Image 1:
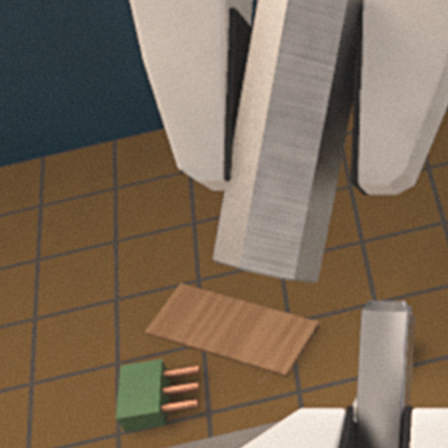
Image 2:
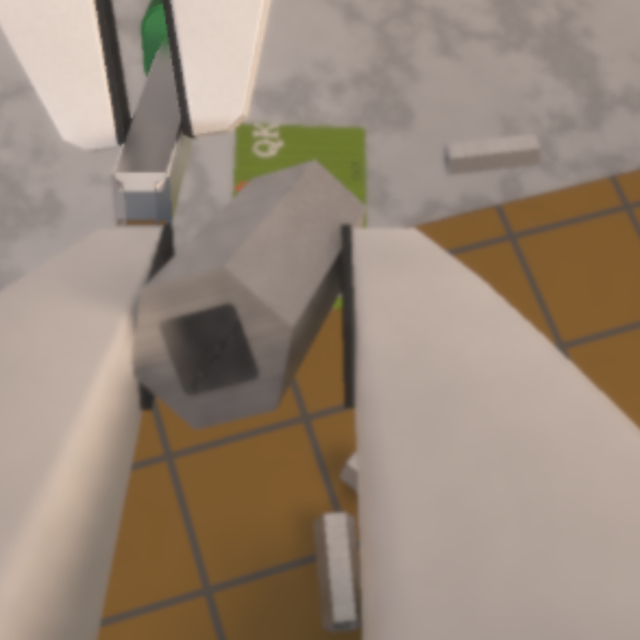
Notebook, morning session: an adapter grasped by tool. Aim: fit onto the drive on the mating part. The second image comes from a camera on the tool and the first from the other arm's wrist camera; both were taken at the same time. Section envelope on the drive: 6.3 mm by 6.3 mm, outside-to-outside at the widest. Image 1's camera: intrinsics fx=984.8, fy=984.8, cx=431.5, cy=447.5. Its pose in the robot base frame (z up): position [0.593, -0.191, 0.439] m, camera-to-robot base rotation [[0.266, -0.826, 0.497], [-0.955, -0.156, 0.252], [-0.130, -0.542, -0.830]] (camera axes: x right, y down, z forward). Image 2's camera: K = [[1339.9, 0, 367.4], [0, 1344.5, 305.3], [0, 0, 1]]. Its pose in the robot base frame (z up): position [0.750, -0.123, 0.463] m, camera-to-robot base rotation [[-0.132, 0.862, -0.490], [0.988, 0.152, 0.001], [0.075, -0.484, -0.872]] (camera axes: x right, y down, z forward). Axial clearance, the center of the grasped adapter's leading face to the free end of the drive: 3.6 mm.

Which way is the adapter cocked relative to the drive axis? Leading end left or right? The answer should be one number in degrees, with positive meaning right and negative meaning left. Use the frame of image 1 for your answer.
-8

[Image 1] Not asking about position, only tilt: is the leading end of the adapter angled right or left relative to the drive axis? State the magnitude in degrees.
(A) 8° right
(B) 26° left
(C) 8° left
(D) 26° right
C

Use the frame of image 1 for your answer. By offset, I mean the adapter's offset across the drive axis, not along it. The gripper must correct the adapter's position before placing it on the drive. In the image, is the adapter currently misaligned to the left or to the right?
To the left

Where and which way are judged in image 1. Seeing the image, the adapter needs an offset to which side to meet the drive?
The right

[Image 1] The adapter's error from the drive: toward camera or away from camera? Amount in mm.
Away from camera, 5.0 mm.

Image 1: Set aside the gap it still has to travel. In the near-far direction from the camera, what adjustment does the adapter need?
Move it nearer the camera.

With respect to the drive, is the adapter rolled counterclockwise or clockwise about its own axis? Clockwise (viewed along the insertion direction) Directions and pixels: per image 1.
Counterclockwise

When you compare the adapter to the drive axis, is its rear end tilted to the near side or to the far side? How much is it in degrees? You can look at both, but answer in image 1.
Near side, 11°

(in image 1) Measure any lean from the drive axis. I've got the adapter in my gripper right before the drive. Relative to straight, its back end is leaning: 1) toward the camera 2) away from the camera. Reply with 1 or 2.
1

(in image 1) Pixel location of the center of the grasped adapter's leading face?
(265, 272)

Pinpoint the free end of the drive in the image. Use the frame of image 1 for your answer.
(389, 303)

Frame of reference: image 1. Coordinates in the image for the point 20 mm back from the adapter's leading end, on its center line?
(293, 124)

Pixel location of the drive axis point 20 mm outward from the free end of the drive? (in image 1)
(397, 153)

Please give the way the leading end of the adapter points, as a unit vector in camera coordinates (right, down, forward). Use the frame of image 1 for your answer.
[-0.22, 0.96, 0.19]

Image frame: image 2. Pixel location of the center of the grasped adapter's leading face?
(303, 224)

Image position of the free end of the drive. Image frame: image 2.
(140, 205)

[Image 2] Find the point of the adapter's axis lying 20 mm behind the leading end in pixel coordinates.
(260, 281)

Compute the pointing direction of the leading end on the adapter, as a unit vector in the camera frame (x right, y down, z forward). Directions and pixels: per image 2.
[0.15, -0.32, 0.93]

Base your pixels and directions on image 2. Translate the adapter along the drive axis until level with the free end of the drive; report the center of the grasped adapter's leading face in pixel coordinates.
(303, 210)

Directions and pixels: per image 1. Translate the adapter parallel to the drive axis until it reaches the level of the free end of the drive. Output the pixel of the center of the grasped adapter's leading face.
(264, 298)
